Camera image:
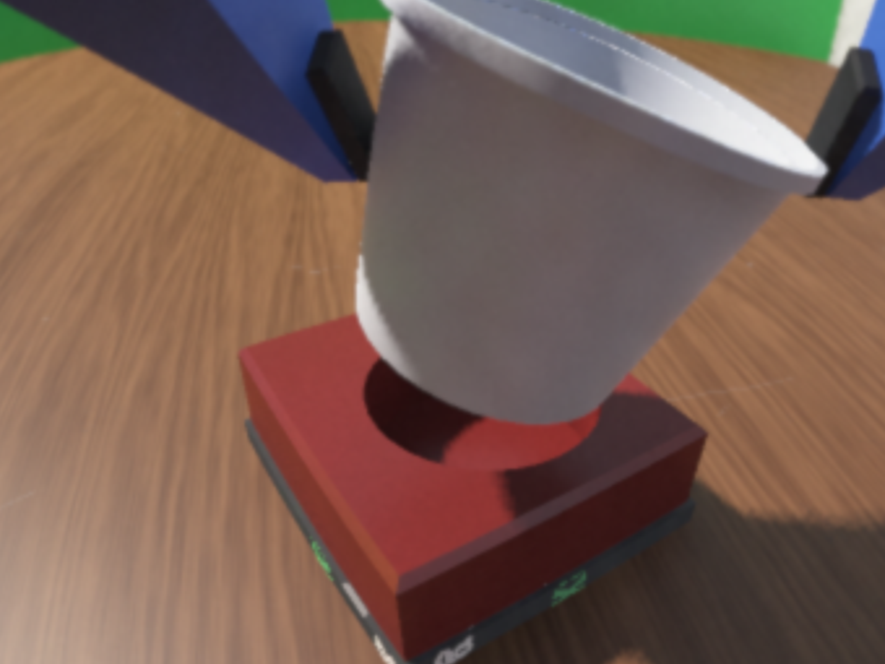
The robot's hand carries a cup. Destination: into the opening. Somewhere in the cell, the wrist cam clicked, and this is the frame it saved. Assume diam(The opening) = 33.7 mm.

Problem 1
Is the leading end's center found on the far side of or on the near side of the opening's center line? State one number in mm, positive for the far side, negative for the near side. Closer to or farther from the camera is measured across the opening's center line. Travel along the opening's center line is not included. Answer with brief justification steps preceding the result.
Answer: Leading end at [488, 327], opening at [483, 387]
Gap along the axis ≈ 16.1 mm
Pushed straight in, it lands at [483, 433]
Its miss has a component of 46.5 px to the near side
Scale that way ≈ 4.65 px/mm
Offset = 46.5 / 4.65 = 10.0 mm
Answer: -10.0
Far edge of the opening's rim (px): [486, 324]
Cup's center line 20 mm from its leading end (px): [557, 174]
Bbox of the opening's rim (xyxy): [363, 324, 601, 469]
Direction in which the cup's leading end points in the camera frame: [-0.42, 0.74, 0.53]
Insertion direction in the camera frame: [-0.13, 0.80, 0.58]
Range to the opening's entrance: 9.7 cm
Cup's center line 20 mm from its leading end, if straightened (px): [500, 160]
